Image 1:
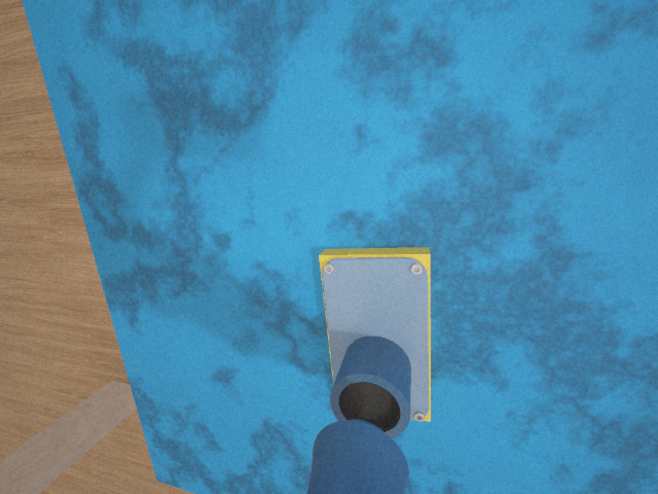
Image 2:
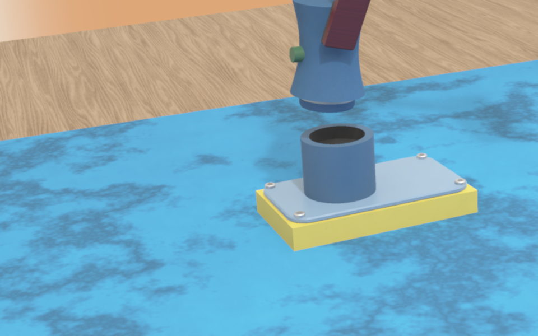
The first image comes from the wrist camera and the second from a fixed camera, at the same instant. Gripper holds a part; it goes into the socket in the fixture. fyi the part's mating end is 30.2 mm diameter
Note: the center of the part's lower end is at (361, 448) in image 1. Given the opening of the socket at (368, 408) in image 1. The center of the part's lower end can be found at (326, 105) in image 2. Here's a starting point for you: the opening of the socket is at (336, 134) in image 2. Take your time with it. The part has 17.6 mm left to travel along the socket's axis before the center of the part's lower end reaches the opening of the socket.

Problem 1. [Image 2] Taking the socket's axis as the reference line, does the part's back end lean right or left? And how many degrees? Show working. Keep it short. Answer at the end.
Leading end at (326, 105)
50 mm back along its center line: (330, 13)
If it were straight, that would be at (321, 14)
The difference has a component of 8.6 px right
At about 1.91 px/mm, that's 8.6 / 1.91 = 4.5 mm
Its back end leans asin(4.5 / 50) = 5° that way, so its leading end points left
=> Right, 5°
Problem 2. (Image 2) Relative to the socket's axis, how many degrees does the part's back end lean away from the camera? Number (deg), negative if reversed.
1
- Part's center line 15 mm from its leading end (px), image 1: (355, 480)
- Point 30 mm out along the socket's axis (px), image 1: (357, 468)
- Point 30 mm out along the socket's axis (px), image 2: (333, 82)
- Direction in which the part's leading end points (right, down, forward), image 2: [-0.02, 0.94, 0.33]
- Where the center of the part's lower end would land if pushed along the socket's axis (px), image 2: (328, 136)
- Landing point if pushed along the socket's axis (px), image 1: (367, 415)
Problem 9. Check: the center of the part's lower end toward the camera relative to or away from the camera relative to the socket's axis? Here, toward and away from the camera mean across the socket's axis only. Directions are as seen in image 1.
Away
